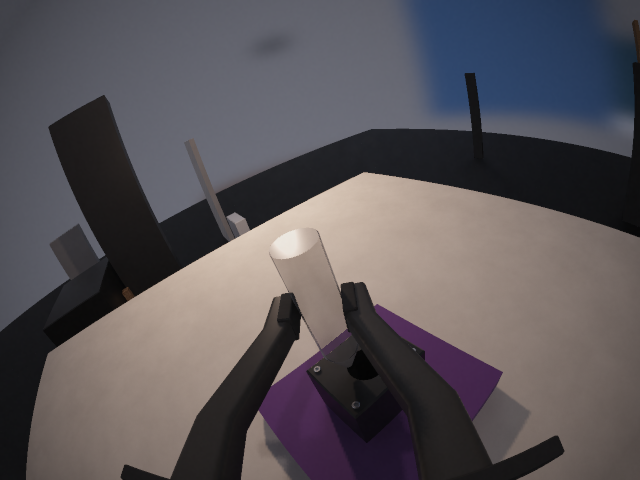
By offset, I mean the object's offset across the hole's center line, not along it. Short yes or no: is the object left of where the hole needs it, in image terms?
Yes

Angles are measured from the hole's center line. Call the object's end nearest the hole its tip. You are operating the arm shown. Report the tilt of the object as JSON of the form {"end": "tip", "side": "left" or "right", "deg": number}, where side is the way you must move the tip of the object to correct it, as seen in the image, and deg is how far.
{"end": "tip", "side": "left", "deg": 3}

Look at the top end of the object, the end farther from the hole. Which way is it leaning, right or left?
Left
